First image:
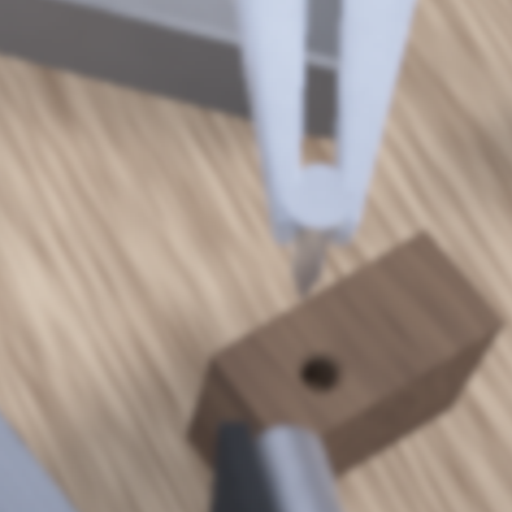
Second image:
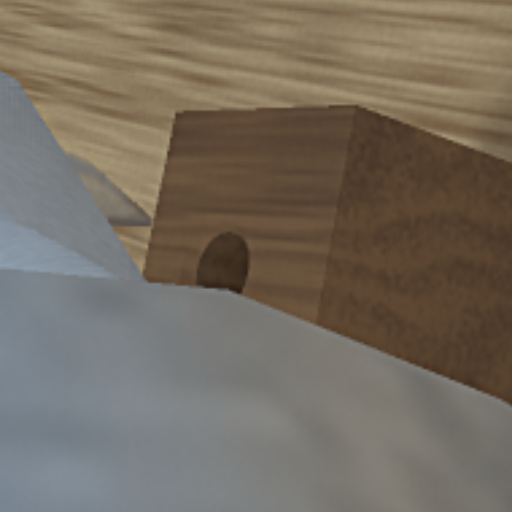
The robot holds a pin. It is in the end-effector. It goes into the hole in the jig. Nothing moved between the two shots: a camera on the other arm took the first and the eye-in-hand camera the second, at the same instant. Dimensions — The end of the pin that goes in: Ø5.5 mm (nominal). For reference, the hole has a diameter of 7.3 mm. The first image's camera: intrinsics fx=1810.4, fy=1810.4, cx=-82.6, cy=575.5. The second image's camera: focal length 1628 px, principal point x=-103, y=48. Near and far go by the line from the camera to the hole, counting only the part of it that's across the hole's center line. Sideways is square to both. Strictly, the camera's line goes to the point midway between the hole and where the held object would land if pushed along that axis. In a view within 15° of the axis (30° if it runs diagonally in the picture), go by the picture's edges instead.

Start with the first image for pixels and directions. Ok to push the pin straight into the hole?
No. Tilt the pin's tail end 6° to the right, pivoting on its leading end. Move the pin 8.5 mm to the right and 4.4 mm toward the viewer. Then push it straight in.
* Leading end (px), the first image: x=301, y=297
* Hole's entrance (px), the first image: x=320, y=373
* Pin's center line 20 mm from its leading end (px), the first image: x=312, y=234
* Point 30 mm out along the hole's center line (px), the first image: x=356, y=293
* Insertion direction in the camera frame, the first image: [0.00, 0.35, 0.94]
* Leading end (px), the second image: x=148, y=221
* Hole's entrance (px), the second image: x=213, y=269
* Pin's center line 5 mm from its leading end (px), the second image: x=103, y=203
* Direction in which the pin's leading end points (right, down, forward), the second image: [0.79, 0.34, 0.51]
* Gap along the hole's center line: 15.0 mm
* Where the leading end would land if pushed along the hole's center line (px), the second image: x=288, y=264
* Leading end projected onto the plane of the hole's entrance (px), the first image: x=285, y=336
